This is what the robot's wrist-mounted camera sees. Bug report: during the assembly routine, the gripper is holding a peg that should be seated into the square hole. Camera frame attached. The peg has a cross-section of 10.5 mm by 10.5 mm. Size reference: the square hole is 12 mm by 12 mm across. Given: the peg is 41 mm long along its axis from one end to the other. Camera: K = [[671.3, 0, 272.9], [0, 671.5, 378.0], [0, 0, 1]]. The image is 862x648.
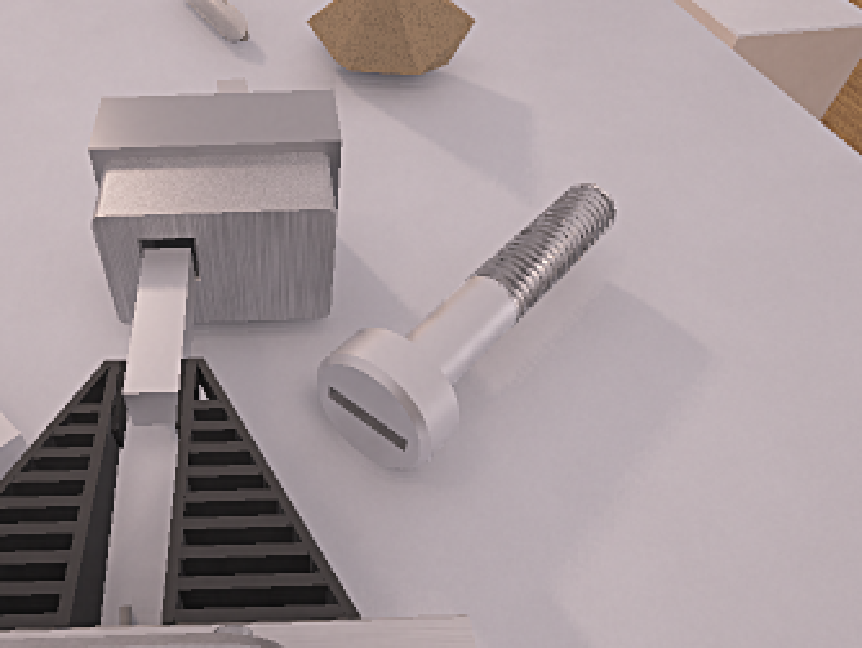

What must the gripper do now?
It's lined up and straight, so guide it straight in.
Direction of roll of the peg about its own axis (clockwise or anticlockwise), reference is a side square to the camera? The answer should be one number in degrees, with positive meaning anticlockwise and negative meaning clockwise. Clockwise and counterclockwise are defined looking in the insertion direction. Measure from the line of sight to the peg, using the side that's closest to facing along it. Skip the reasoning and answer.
13
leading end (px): (170, 265)
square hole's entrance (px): (170, 260)
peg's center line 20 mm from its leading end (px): (163, 329)
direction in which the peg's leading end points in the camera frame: [-0.02, -0.78, 0.63]
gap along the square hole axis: 2 mm
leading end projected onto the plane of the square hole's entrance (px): (171, 261)
